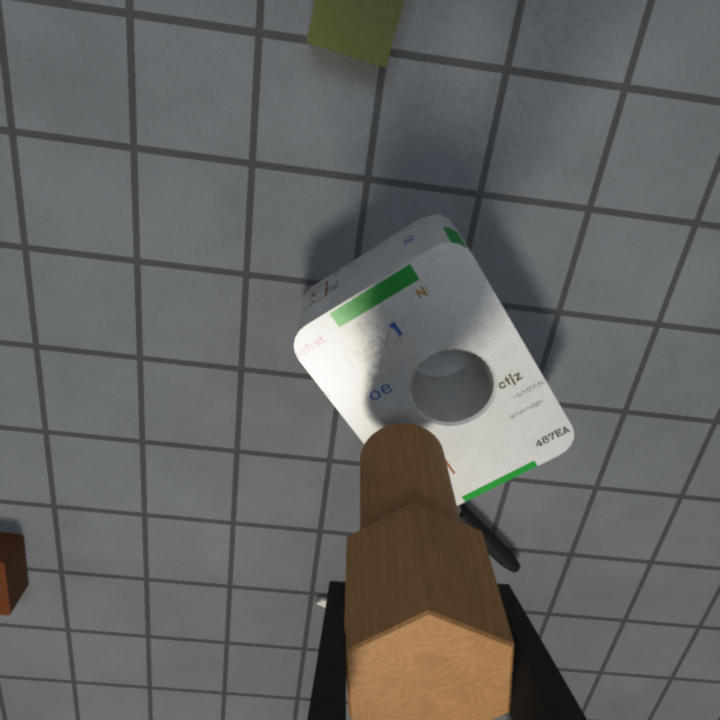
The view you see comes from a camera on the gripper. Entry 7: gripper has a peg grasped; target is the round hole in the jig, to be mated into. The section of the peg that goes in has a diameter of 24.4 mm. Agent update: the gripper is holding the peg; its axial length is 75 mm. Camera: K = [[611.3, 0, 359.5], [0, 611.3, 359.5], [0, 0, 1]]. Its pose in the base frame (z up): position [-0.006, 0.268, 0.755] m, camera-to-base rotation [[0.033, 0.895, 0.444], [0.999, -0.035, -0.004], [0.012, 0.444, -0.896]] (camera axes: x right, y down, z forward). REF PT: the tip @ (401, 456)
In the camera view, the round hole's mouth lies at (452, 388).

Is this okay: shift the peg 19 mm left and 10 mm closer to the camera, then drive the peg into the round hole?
No. That move goes the wrong way. Tilt the peg's rear end 3° farther from the camera, pivoting on its tip. Shift the peg 19 mm right and 10 mm closer to the camera. Then slide it straight in.
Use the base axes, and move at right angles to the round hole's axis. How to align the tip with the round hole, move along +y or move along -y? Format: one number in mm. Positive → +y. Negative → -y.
17
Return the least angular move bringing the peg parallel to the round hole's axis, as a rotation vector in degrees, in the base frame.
[0, 3, 0]
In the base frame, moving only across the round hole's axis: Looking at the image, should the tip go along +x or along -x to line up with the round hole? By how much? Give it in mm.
13 mm -x
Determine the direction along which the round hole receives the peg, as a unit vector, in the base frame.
[0.00, 0.00, -1.00]
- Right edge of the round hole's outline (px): (494, 380)
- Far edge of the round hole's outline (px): (459, 422)
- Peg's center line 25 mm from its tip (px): (408, 509)
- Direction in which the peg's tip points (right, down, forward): [0.00, -0.40, 0.92]
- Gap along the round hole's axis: 16 mm
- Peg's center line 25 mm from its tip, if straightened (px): (408, 514)
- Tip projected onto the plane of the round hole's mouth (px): (397, 427)
